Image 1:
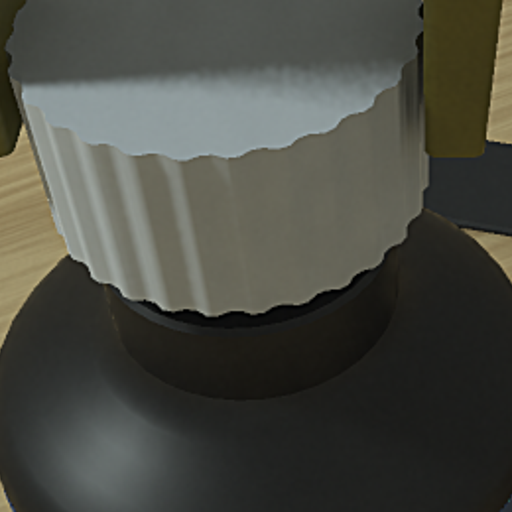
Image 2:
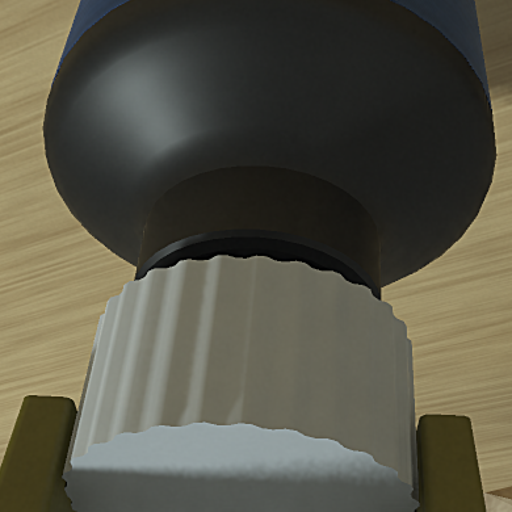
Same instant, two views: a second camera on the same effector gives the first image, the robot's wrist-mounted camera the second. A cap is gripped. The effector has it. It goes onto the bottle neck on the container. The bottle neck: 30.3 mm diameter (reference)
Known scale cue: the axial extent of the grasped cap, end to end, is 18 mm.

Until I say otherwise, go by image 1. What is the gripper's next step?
It's lined up and straight, so slide it straight on.

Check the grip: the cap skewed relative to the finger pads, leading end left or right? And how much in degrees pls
1° right
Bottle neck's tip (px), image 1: x=245, y=220
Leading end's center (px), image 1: x=241, y=177
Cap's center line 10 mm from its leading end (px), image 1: x=229, y=96
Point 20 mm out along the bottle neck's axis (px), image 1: x=221, y=59
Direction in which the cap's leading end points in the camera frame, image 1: [0.01, 0.66, 0.75]
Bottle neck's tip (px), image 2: x=256, y=310
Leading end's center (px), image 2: x=254, y=349
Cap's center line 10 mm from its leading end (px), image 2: x=247, y=430
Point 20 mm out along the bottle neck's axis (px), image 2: x=242, y=471
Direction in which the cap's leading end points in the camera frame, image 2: [0.05, -0.71, 0.70]
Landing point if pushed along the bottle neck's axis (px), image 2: x=258, y=309
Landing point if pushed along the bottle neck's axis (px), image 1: x=248, y=218
